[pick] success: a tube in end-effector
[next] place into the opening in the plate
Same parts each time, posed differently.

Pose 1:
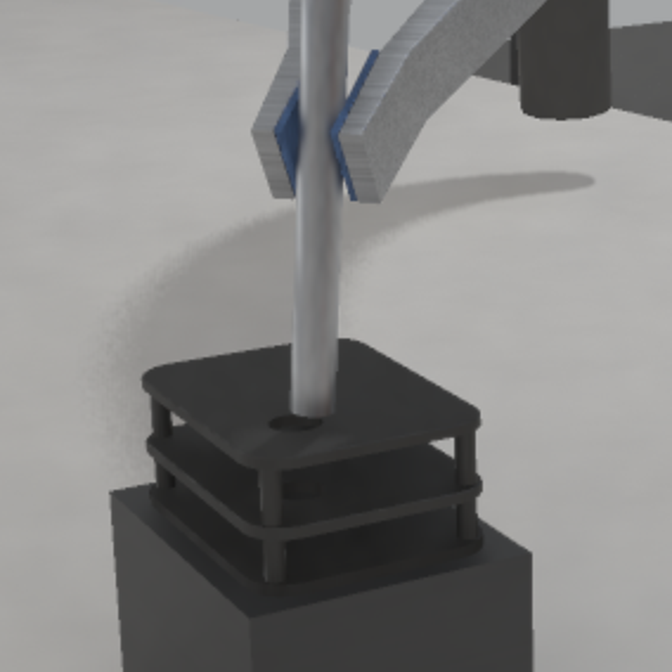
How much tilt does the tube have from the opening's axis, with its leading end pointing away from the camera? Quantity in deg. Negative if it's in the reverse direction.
2
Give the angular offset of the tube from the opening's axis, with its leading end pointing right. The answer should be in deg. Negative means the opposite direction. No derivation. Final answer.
-4
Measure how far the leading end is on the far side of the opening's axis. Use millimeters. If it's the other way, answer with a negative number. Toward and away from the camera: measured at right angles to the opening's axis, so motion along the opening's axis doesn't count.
-2
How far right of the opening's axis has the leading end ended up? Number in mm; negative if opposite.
4
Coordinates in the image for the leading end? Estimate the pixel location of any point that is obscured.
x=312, y=409
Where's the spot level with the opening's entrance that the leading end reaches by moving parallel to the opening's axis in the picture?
x=313, y=424

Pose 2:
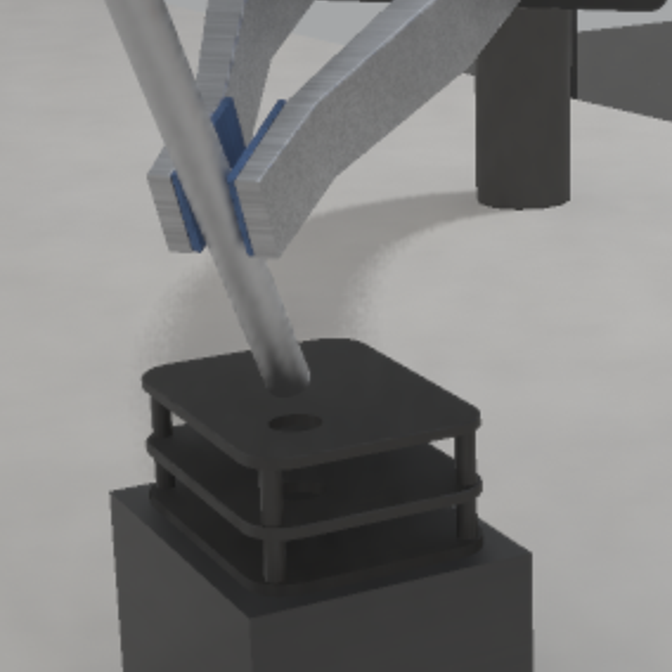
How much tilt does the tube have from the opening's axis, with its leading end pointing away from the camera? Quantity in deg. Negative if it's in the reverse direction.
32
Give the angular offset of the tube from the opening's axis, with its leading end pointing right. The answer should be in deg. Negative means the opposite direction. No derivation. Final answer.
13
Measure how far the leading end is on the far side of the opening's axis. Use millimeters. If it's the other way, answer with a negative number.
-3
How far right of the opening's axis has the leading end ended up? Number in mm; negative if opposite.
-1
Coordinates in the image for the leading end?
x=288, y=379
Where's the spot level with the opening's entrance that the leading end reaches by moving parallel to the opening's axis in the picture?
x=290, y=426

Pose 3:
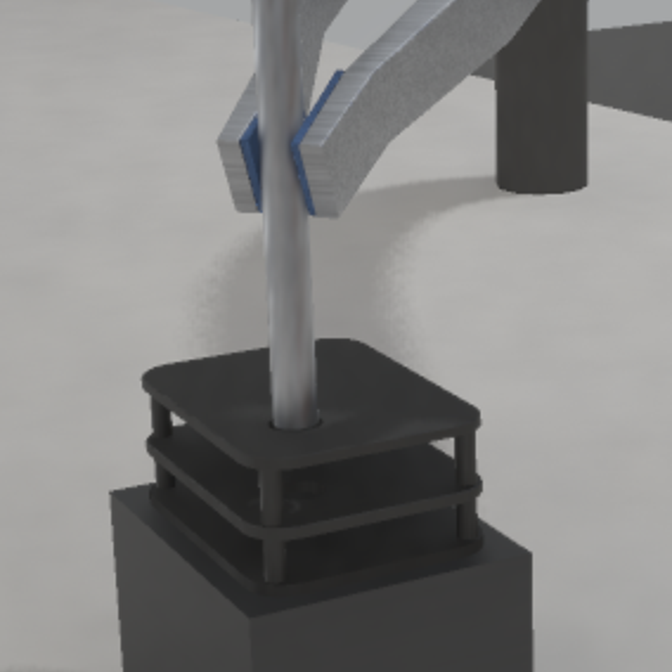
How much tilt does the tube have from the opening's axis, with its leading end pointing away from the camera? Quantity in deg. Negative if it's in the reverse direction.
0
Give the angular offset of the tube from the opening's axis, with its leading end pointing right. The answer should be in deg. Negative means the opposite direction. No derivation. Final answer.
0
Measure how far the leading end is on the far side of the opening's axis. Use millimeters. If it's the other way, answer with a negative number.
0
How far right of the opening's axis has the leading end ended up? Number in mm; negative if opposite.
0
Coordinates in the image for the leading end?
x=295, y=422
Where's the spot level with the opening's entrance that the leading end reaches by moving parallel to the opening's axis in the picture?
x=295, y=422
